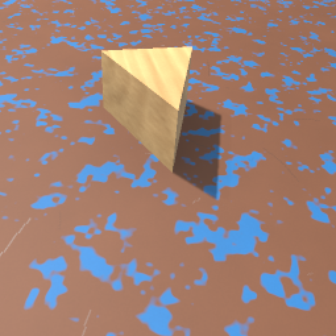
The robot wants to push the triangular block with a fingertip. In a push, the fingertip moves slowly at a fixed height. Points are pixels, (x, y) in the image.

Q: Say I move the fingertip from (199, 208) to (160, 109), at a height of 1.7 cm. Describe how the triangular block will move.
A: It slides along with almost no turn.
